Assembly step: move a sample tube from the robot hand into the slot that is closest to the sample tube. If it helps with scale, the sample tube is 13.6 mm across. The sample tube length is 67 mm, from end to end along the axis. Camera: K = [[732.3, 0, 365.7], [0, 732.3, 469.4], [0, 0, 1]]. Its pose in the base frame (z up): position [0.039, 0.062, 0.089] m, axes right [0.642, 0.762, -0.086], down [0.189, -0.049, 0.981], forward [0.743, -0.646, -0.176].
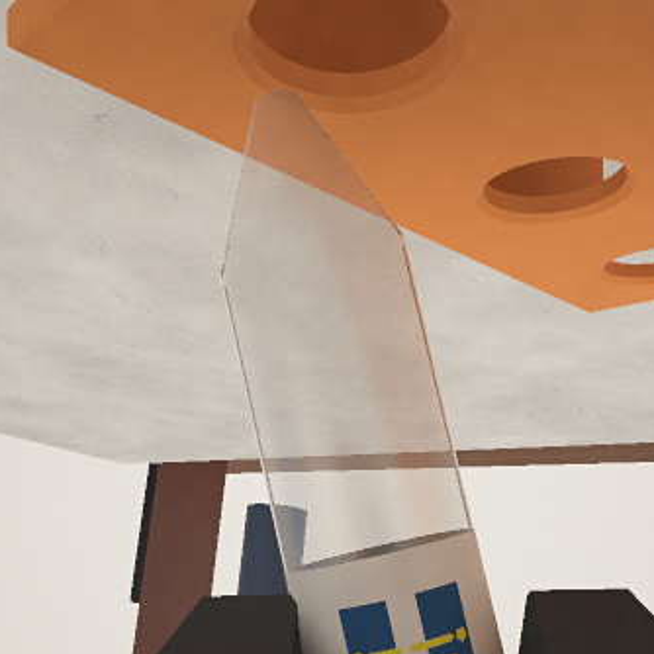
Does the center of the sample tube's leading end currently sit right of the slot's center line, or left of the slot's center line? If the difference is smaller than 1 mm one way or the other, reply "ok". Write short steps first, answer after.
Tip at (276, 103), slot at (349, 51)
Gap along the axis ≈ 3.1 mm
Pushed straight in, it lands at (275, 62)
Its miss has a component of 73.9 px left
Scale that way ≈ 13.75 px/mm
Offset = 73.9 / 13.75 = 5.4 mm
Answer: Left

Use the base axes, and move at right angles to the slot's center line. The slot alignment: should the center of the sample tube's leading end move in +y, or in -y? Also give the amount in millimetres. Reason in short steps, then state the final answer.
Move right ≈ 5.4 mm, along [0.68, 0.72, -0.11]
Move away from the camera ≈ -1.5 mm, along [0.71, -0.69, -0.12]
y: 5.4 × 0.72 + -1.5 × -0.69 = 4.9 mm
Answer: +y, 4.9 mm

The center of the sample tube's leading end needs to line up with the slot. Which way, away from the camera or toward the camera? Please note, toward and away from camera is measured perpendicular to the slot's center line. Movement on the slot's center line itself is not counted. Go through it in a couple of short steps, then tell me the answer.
Tip at (276, 103), slot at (349, 51)
Gap along the axis ≈ 3.1 mm
Pushed straight in, it lands at (275, 62)
Its miss has a component of 12.4 px away from the camera
Scale that way ≈ 8.43 px/mm
Offset = 12.4 / 8.43 = 1.5 mm
Answer: Toward

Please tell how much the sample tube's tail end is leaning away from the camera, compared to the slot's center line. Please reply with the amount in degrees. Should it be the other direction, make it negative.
-1

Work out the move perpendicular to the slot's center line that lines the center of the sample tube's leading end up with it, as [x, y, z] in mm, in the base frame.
[2.6, 4.9, -0.4]

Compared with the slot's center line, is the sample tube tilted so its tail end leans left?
No

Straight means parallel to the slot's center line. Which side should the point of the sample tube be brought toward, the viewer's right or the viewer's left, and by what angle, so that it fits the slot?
The viewer's right, 12°

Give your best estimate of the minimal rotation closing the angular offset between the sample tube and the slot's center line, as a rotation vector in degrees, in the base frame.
[9, -7, -2]

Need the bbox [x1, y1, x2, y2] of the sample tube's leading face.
[253, 89, 298, 116]

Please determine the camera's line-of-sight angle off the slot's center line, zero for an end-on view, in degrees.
57°
